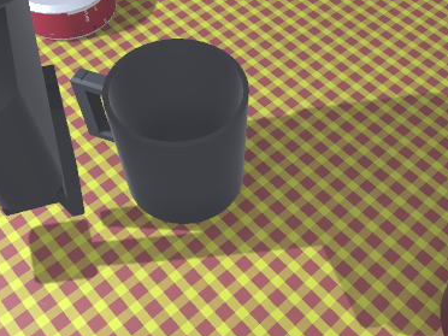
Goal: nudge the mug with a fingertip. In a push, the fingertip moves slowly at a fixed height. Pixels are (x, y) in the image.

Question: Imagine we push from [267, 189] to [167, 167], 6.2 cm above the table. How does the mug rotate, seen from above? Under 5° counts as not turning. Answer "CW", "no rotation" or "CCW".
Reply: CW

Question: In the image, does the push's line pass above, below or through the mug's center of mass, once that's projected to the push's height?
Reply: Below it

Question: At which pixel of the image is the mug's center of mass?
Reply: [174, 139]

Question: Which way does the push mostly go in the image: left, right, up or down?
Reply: left
